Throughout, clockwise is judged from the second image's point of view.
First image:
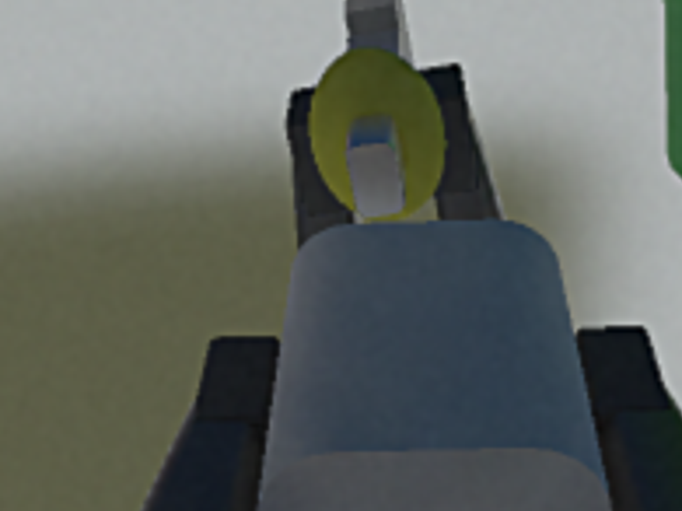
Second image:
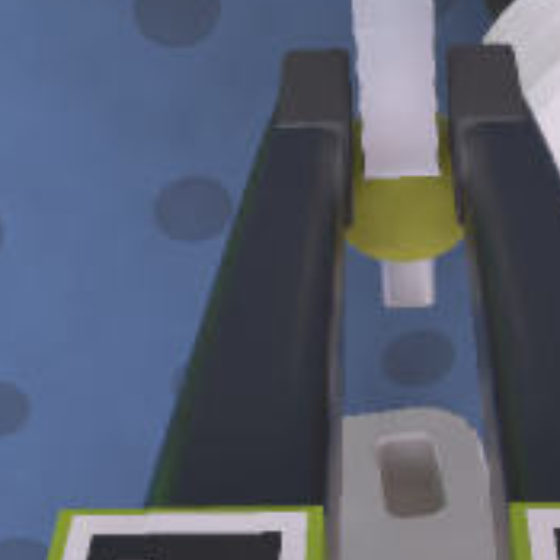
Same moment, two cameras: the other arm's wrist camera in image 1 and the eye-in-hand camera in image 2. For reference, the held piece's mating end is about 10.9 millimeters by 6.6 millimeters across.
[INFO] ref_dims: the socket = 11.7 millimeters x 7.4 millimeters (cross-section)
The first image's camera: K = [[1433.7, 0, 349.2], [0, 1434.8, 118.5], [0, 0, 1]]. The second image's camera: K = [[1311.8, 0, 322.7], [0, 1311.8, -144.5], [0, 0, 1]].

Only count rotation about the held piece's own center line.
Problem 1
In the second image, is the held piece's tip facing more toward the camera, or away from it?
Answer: away
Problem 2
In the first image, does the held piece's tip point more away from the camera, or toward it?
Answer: toward
